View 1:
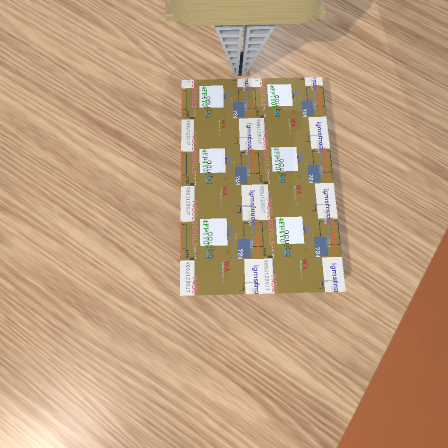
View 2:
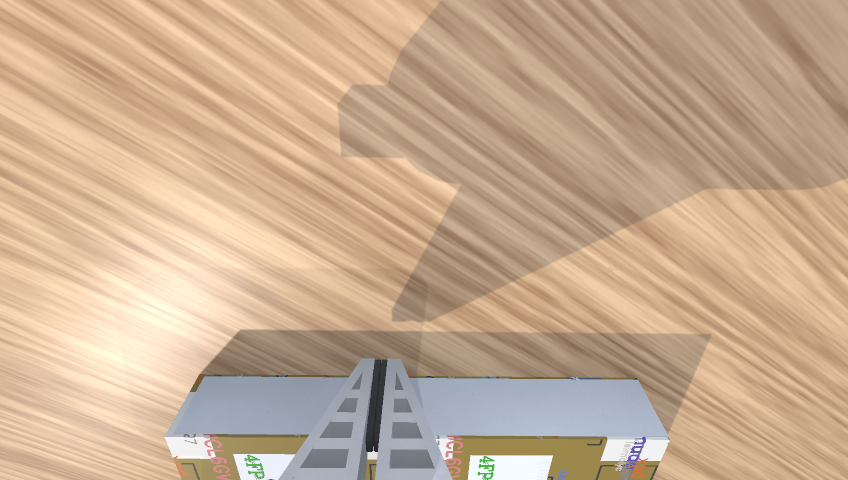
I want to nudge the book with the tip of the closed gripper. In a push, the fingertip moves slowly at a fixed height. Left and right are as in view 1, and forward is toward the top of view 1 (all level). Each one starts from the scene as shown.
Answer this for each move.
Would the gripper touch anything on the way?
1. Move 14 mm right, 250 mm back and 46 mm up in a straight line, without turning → Yes.
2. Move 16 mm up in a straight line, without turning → No.
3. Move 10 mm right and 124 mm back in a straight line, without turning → Yes.
